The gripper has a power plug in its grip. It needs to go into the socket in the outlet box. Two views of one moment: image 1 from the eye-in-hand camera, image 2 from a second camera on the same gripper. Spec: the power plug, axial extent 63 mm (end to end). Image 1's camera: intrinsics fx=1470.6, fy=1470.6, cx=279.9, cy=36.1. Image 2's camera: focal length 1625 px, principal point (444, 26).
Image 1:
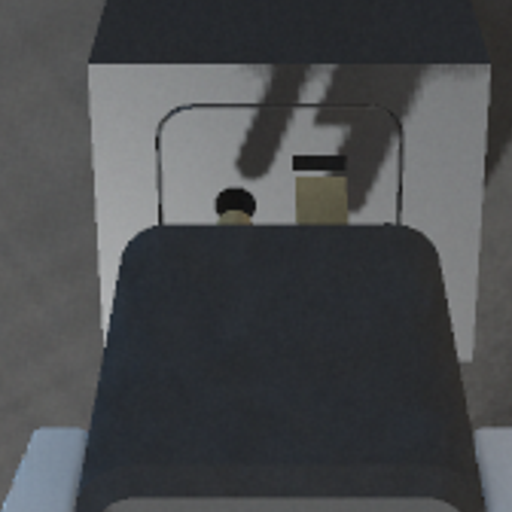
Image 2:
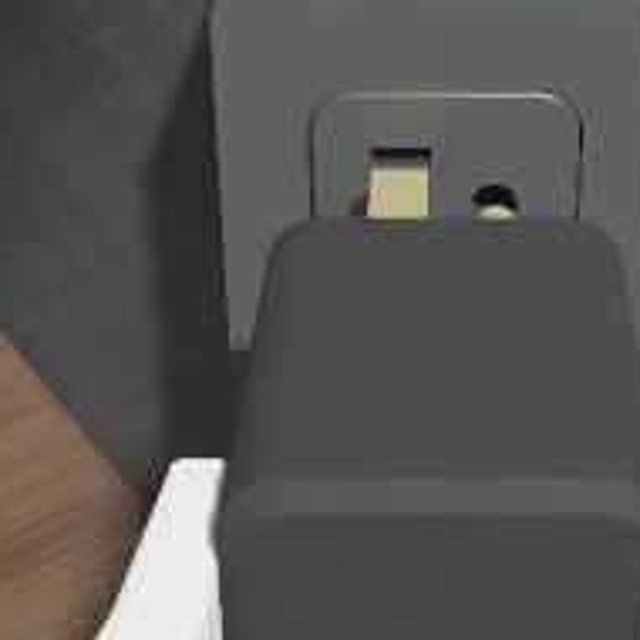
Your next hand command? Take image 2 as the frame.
It's lined up and straight, so push it straight in.
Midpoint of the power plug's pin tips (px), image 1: (280, 224)
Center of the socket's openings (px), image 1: (280, 205)
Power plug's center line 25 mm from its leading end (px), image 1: (280, 337)
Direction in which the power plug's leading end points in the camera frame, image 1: [0.00, -0.40, 0.92]
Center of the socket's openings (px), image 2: (445, 205)
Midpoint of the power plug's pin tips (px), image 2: (444, 221)
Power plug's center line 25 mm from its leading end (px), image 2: (444, 344)
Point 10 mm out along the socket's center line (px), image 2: (445, 248)
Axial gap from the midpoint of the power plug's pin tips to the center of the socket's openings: 4.4 mm
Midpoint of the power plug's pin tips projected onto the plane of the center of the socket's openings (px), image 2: (444, 203)
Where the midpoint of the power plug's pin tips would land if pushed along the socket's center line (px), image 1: (280, 206)
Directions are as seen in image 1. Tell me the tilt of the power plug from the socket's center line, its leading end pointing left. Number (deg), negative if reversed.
0
